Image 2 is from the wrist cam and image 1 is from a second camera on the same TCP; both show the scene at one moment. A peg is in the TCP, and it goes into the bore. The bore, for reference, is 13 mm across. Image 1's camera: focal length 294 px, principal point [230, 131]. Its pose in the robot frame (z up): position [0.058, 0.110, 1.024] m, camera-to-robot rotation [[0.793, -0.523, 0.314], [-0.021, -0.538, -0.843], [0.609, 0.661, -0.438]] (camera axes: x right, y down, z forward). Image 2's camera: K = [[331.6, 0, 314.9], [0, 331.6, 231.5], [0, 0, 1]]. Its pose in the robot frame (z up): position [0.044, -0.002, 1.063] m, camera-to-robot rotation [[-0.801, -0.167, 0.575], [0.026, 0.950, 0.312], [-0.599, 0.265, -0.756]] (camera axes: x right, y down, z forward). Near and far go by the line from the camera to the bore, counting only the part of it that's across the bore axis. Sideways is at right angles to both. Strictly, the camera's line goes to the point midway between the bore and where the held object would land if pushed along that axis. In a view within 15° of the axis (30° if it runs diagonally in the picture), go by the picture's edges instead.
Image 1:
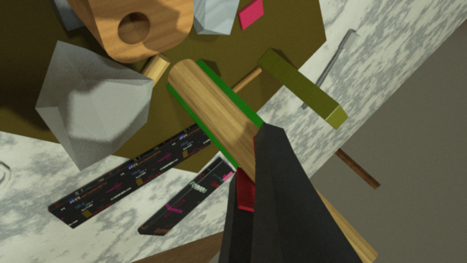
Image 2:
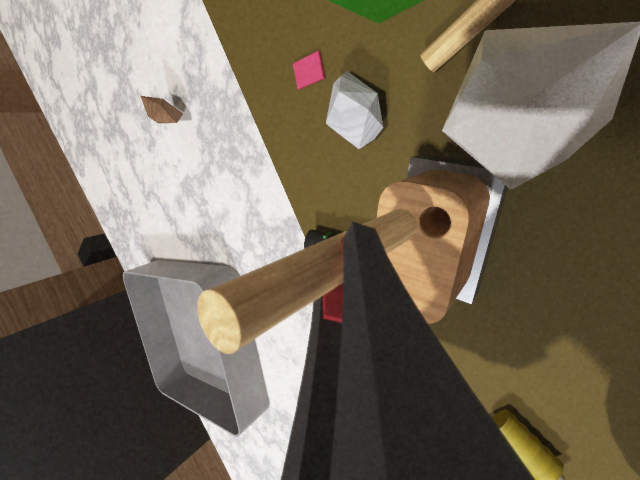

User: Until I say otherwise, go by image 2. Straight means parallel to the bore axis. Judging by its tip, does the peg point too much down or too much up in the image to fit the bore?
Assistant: down
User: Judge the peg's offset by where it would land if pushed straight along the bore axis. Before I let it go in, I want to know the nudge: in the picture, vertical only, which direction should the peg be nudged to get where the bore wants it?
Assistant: Down
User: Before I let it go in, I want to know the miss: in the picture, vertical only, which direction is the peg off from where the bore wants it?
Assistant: Up
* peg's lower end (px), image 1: [182, 73]
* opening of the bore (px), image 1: [135, 30]
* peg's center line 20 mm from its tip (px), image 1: [215, 109]
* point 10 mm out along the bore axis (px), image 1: [148, 44]
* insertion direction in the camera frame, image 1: [-0.61, -0.66, 0.44]
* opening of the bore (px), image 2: [434, 222]
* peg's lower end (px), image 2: [401, 225]
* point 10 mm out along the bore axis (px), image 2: [425, 228]
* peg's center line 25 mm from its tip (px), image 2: [368, 242]
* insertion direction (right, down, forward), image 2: [0.60, -0.26, 0.76]
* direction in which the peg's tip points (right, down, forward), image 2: [0.60, -0.23, 0.77]
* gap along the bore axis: 25.5 mm
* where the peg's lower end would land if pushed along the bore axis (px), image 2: [425, 209]
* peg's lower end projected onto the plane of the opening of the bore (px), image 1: [147, 35]
